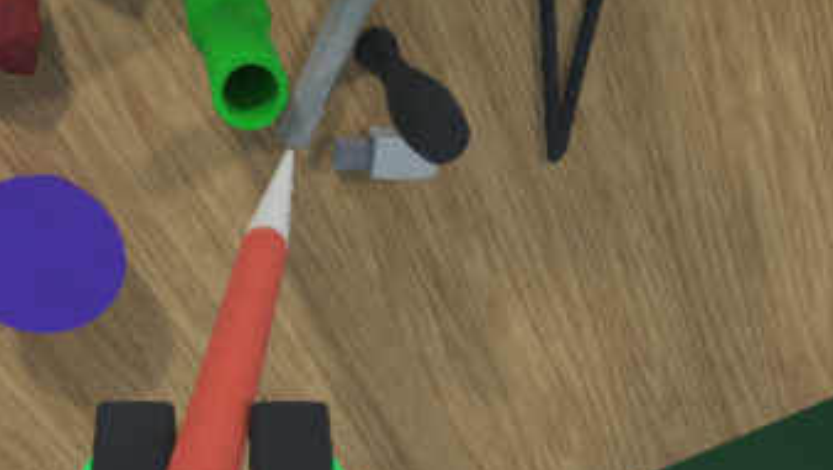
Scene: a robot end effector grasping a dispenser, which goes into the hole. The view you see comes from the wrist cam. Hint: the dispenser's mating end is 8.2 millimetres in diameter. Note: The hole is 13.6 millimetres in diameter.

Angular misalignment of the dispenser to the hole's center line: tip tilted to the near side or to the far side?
far side
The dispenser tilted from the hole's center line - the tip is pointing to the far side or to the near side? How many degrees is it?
5.9 degrees to the far side
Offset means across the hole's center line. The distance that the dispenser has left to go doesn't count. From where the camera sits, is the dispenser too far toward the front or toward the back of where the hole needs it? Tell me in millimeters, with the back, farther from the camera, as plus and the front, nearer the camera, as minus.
+8 mm
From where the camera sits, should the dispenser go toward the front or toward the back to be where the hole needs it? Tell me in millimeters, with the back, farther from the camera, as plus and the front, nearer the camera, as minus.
-8 mm
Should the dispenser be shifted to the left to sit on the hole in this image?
Yes
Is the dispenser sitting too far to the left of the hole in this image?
No
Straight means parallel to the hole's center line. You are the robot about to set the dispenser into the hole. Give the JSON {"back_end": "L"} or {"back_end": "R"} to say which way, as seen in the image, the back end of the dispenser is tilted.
{"back_end": "L"}
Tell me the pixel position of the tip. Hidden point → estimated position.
(290, 152)
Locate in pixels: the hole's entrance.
(250, 92)
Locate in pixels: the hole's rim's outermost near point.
(241, 65)
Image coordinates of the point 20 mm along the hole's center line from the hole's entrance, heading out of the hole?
(258, 120)
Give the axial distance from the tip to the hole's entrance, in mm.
23
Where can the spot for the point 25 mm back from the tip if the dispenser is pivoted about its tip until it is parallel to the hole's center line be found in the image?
(306, 198)
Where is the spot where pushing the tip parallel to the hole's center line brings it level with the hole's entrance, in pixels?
(277, 118)
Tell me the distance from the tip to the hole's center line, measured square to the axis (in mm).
9
